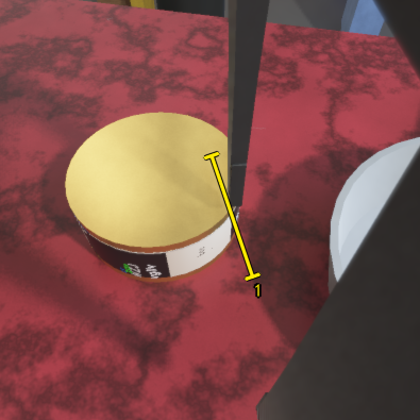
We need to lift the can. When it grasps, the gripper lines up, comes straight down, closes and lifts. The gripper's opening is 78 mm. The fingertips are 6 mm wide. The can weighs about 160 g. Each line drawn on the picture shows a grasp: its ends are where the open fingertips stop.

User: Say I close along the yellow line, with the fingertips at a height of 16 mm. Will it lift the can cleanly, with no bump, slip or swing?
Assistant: No
